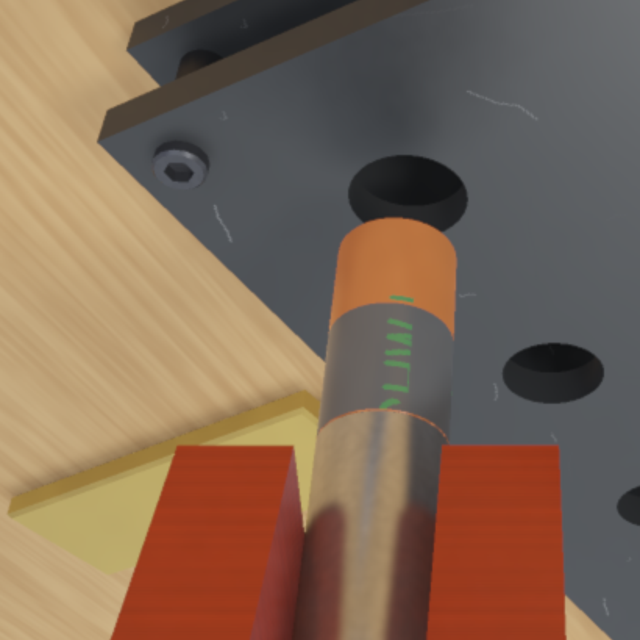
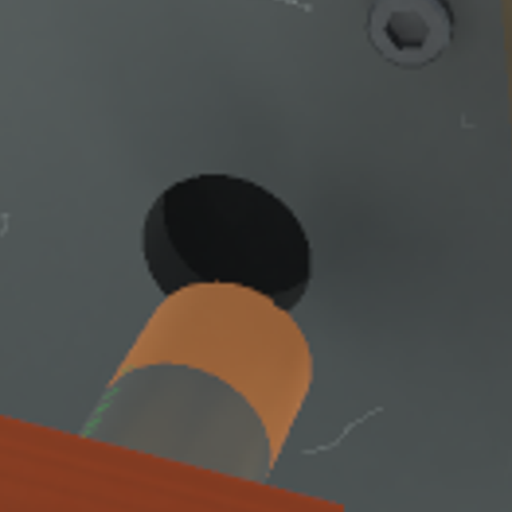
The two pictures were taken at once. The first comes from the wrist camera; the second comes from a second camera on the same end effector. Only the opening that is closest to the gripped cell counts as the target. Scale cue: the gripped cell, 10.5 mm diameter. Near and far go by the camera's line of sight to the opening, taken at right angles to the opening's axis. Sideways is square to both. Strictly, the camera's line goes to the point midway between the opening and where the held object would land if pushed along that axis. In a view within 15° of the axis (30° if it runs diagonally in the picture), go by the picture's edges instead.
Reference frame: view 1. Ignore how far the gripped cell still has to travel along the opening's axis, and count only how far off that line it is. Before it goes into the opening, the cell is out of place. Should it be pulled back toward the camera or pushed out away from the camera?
Pushed out
